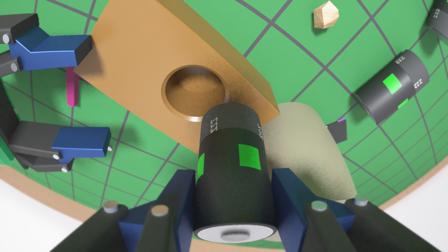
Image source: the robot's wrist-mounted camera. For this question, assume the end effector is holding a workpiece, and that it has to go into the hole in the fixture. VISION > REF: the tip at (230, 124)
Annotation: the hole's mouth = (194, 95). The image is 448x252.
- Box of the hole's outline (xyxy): [164, 68, 225, 118]
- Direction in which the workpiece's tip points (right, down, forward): [-0.01, -0.71, 0.70]
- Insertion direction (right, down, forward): [-0.01, -0.68, 0.73]
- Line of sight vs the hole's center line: 35.0 degrees
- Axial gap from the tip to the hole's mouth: 6.9 mm
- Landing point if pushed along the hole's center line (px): (230, 116)
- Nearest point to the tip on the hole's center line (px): (193, 103)
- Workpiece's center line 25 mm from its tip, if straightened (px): (232, 160)
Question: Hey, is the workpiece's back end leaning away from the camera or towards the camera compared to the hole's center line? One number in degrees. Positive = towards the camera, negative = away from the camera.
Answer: -2.8
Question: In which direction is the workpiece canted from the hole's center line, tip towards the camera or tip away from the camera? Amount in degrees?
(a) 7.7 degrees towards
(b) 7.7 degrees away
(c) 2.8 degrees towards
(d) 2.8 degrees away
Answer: c
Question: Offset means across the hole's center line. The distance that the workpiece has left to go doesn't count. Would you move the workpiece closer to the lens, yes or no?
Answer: Yes
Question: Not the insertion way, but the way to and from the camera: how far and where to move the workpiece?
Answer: 13.9 mm closer to the camera
